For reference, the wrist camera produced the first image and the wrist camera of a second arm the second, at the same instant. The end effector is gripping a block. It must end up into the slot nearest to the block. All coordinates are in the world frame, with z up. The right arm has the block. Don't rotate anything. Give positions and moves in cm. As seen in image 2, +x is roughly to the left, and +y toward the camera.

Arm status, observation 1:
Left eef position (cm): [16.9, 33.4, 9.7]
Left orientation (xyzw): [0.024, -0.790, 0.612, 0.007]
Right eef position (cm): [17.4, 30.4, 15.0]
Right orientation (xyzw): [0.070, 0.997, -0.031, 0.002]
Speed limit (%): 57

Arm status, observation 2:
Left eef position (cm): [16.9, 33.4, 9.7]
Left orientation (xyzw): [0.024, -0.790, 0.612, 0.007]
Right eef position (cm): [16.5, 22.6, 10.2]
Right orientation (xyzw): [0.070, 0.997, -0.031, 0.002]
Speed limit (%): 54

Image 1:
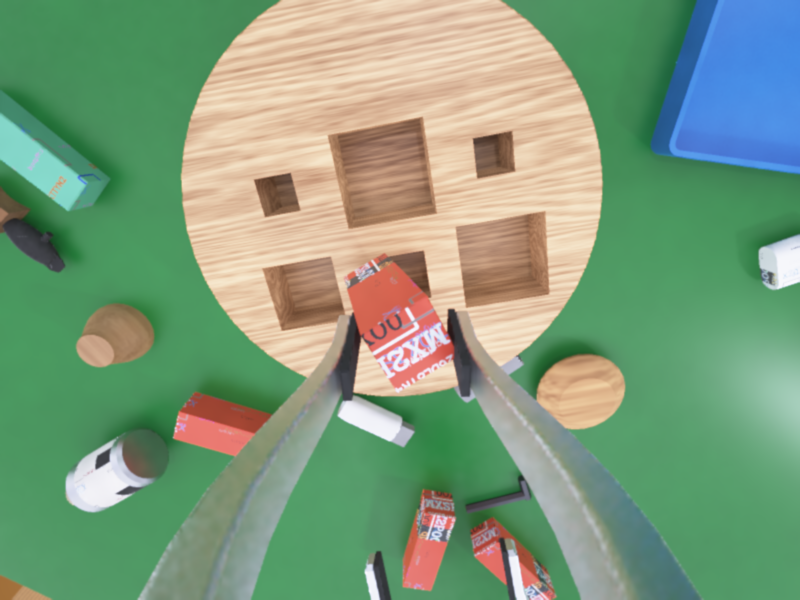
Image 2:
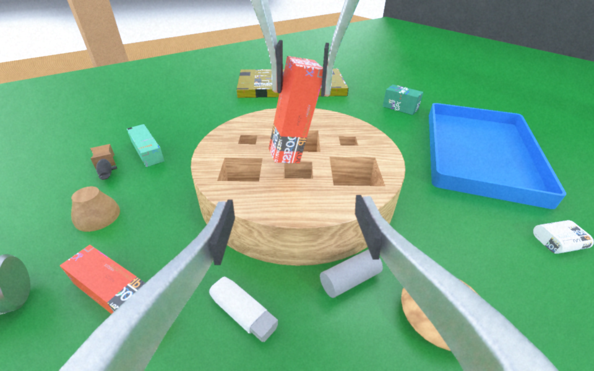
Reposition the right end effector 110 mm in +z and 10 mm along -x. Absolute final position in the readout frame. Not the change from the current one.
[15.5, 22.6, 21.2]
